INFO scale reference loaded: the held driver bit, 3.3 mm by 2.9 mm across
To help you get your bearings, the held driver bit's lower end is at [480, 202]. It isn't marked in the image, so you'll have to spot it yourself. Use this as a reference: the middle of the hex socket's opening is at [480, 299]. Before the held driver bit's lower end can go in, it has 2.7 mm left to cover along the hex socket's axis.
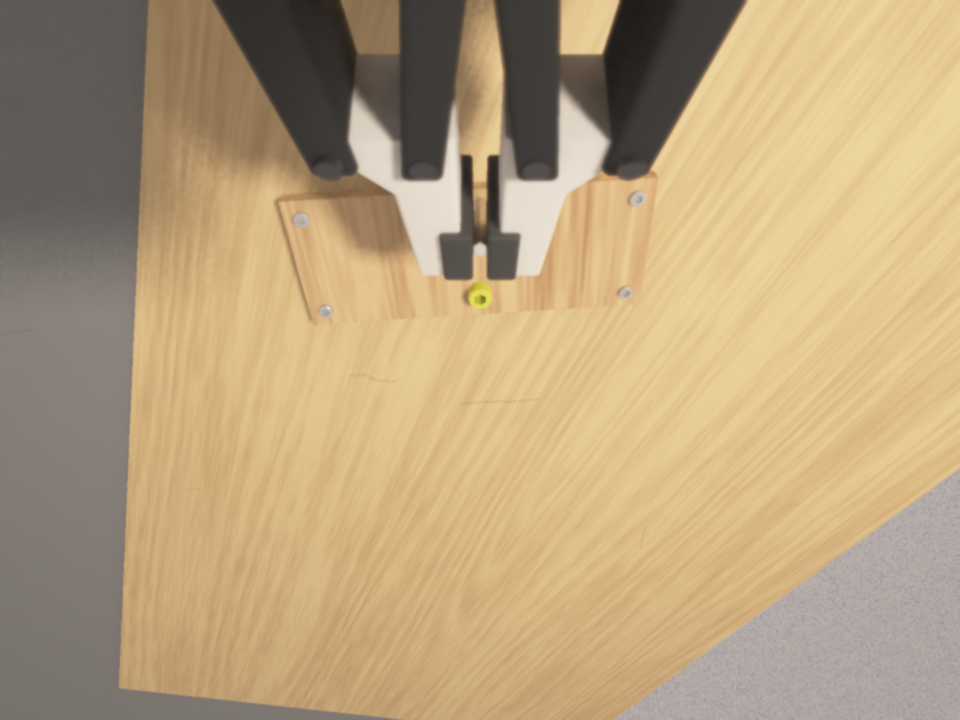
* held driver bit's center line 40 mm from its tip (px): [480, 243]
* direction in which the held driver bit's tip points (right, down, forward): [0.00, -0.45, 0.89]
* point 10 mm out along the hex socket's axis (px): [481, 318]
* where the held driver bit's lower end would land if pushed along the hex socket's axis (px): [479, 198]
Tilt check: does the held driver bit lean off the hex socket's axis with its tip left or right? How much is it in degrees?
right, 1°
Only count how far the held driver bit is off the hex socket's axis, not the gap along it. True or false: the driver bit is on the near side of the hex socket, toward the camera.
True
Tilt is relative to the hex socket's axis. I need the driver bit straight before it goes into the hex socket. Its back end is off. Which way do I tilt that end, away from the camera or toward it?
Away from the camera.
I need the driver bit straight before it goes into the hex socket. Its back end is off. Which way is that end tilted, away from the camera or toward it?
Toward the camera.
